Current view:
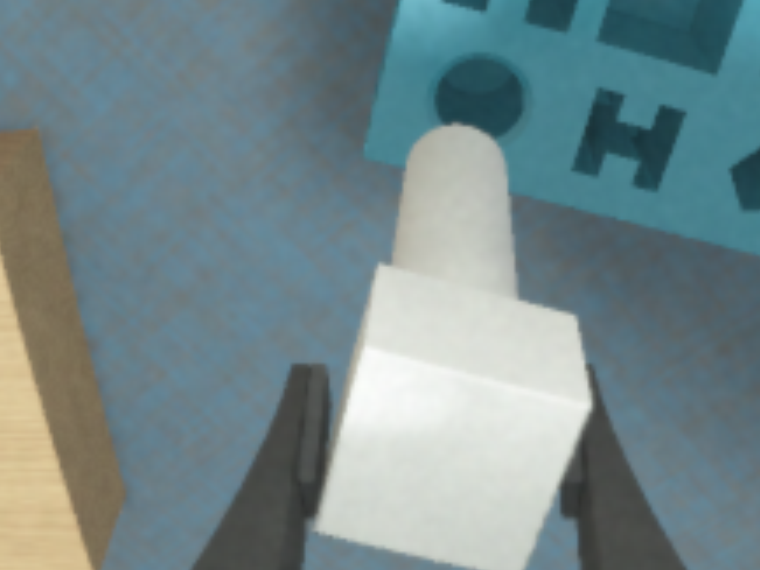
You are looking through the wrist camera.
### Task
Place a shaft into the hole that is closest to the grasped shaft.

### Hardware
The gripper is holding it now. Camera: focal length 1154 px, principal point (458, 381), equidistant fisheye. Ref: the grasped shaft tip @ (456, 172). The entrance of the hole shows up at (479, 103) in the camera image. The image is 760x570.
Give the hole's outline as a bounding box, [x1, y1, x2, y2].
[434, 61, 524, 144]
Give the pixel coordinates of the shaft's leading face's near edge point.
(454, 124)
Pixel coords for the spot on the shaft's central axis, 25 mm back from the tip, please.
(454, 217)
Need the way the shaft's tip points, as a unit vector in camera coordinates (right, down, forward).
[0.01, -0.50, 0.87]
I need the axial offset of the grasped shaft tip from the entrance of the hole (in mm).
34 mm
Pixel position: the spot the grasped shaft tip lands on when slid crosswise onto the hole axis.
(482, 160)
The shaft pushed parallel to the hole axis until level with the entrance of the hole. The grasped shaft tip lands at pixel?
(456, 114)
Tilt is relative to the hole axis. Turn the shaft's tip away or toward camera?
toward
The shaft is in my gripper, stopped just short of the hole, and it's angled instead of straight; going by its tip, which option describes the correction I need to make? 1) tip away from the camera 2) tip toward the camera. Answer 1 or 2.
2
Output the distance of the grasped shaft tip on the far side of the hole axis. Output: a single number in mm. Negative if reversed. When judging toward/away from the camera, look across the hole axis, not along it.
3
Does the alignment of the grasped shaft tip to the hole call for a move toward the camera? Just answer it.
yes
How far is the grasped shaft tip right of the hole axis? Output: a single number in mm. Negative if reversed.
-5
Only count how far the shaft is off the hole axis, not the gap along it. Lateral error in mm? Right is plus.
-5 mm
